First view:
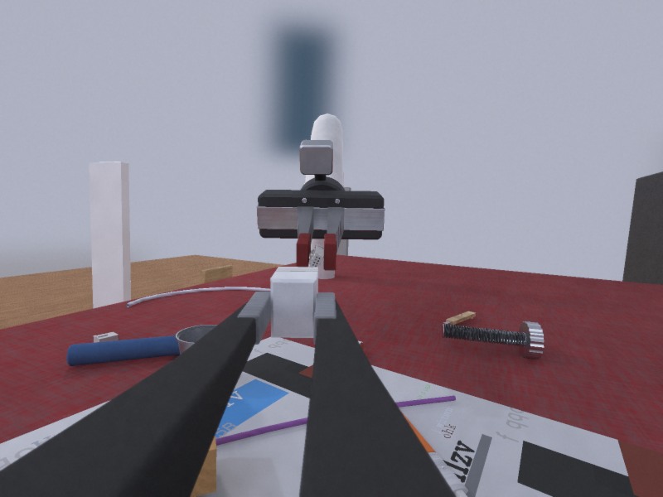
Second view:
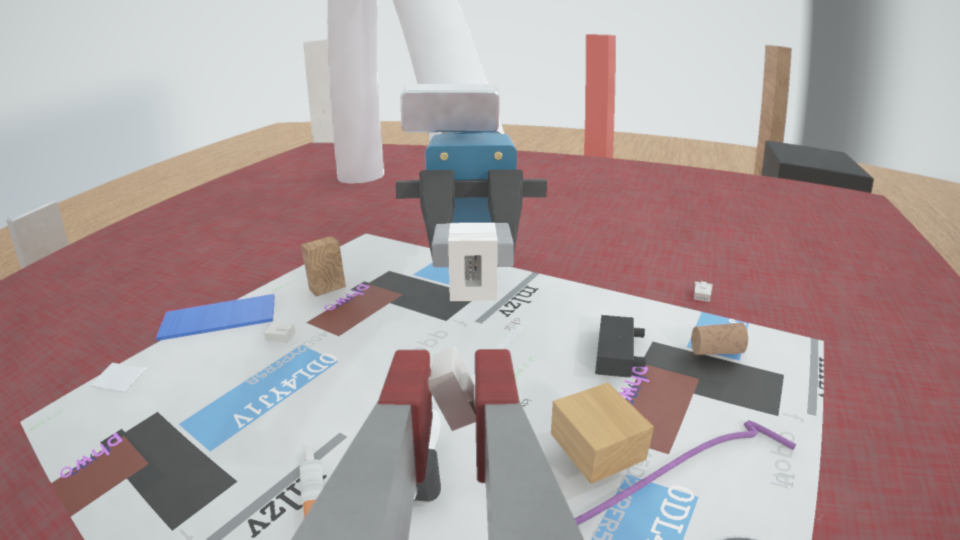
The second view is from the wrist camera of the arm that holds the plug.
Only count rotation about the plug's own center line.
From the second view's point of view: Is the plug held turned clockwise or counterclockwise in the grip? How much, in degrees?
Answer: Counterclockwise, 23.6 degrees
